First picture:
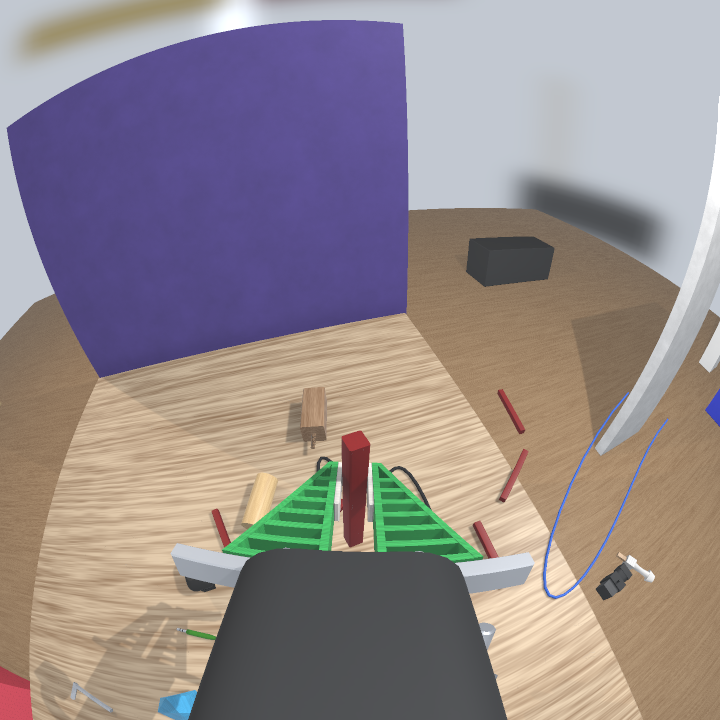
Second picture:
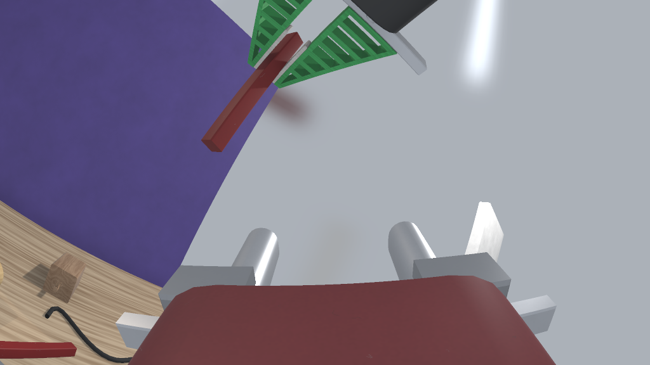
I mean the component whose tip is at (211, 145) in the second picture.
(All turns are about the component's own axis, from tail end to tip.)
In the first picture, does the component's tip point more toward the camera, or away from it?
Away
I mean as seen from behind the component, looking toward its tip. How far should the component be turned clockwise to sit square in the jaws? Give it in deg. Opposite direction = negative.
27
